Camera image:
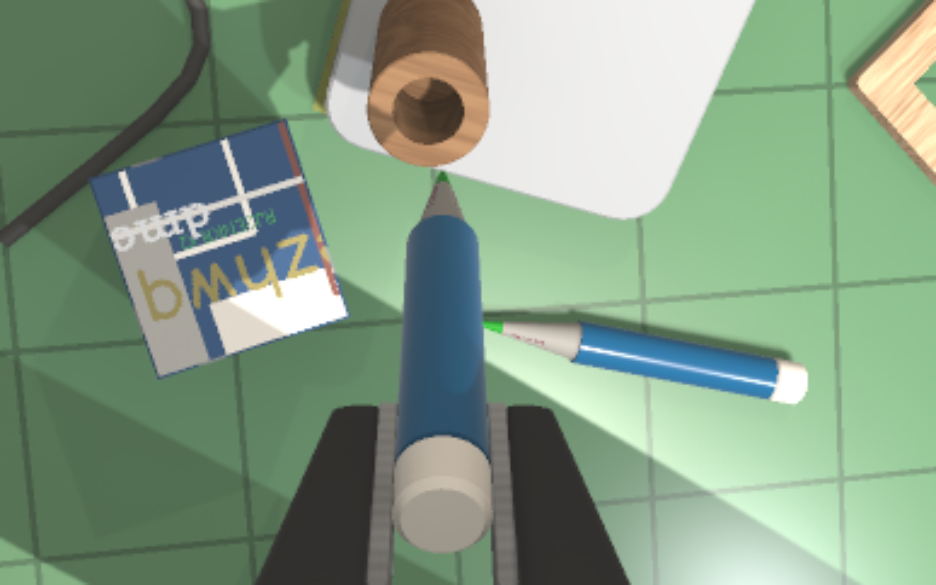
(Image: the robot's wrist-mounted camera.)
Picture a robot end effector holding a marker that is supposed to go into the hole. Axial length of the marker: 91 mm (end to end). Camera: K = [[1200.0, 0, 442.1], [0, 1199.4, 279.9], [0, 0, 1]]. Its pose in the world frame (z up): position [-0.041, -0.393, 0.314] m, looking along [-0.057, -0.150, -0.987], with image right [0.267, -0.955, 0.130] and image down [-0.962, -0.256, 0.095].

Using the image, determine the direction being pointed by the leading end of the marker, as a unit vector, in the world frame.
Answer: [0.44, 0.00, -0.90]
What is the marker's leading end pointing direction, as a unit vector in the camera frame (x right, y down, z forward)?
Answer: [0.00, -0.51, 0.86]
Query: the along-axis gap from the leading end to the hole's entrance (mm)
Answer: 27
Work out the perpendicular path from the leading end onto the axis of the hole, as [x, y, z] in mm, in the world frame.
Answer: [0.0, 2.9, 0.0]
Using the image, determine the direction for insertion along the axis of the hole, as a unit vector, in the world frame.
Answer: [0.44, 0.00, -0.90]
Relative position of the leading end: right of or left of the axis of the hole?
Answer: right
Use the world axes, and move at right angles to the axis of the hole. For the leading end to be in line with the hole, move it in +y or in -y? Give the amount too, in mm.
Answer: 3 mm +y
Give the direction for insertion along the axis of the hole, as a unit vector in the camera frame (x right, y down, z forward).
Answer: [0.00, -0.51, 0.86]
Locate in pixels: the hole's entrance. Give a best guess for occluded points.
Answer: (428, 111)
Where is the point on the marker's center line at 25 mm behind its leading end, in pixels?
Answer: (442, 240)
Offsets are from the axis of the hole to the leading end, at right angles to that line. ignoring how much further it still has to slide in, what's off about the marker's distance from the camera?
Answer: it's too far
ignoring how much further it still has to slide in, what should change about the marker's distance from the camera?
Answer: make it closer
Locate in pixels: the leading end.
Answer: (442, 173)
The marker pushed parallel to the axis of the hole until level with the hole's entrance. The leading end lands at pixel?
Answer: (442, 115)
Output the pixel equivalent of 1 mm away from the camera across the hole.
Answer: 4.7
